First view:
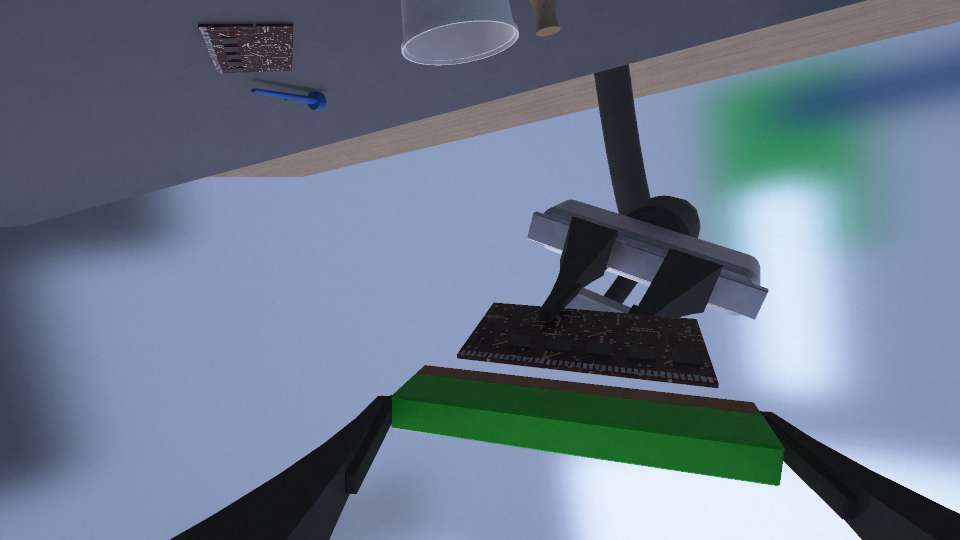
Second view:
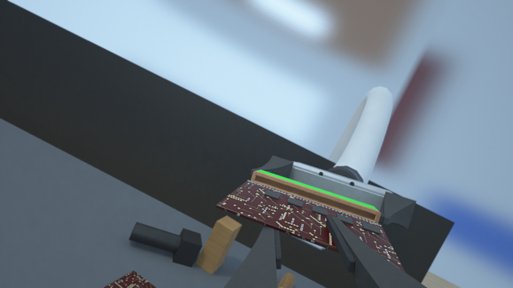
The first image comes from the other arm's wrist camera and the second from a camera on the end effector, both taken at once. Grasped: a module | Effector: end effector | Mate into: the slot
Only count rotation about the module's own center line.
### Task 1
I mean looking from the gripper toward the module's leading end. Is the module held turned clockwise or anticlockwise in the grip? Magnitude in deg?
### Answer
clockwise, 14.0 deg
